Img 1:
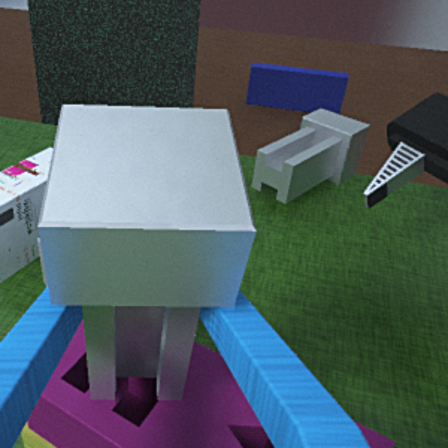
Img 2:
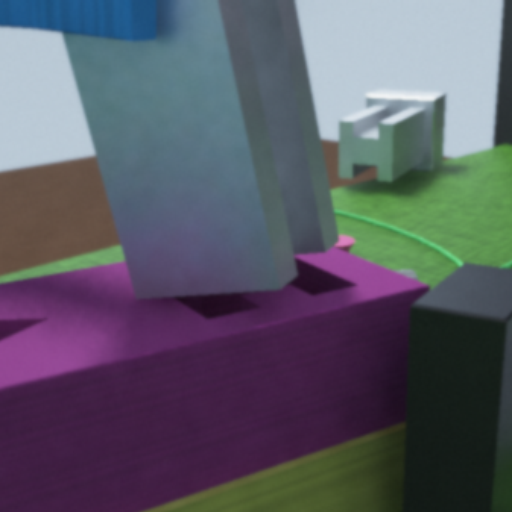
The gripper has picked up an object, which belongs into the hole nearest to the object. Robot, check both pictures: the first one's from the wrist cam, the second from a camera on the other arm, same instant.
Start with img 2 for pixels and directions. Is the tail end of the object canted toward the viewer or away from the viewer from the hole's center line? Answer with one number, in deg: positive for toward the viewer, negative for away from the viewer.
-3.6
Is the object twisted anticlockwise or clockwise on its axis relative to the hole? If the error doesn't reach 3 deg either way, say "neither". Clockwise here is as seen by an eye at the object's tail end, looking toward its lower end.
anticlockwise
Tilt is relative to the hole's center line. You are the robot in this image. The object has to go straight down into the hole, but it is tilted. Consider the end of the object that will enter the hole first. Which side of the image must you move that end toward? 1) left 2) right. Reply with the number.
1
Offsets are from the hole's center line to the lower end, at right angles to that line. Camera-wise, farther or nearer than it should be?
Nearer
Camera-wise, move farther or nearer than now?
Farther
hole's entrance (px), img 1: [126, 368]
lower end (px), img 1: [136, 358]
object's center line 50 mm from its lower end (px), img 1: [139, 291]
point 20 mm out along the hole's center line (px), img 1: [126, 337]
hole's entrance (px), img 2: [243, 278]
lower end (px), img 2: [242, 268]
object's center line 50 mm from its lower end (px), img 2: [193, 57]
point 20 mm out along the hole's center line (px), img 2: [240, 200]
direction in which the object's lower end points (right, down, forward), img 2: [0.17, 0.92, 0.36]
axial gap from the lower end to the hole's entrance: 4.0 mm
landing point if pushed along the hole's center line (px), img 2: [242, 284]
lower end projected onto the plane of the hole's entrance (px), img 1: [136, 364]
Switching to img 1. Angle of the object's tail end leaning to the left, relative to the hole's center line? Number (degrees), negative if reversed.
-1.2
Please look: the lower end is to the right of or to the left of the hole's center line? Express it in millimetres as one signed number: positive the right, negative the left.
4.3
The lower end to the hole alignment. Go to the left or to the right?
left
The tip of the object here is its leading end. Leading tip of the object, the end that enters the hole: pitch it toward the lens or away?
Toward the lens
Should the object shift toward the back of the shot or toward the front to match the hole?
Toward the front
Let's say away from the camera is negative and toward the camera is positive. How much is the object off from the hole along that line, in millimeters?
-1.8 mm
